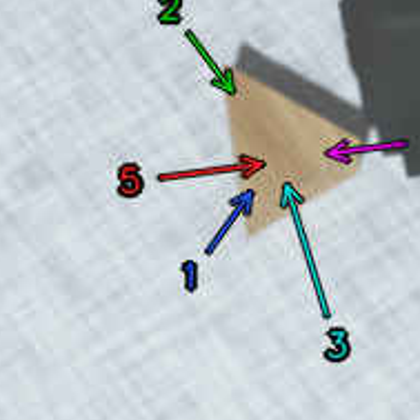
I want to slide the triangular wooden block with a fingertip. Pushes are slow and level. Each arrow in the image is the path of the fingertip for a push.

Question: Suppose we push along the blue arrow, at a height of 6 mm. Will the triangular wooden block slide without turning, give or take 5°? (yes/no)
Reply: no
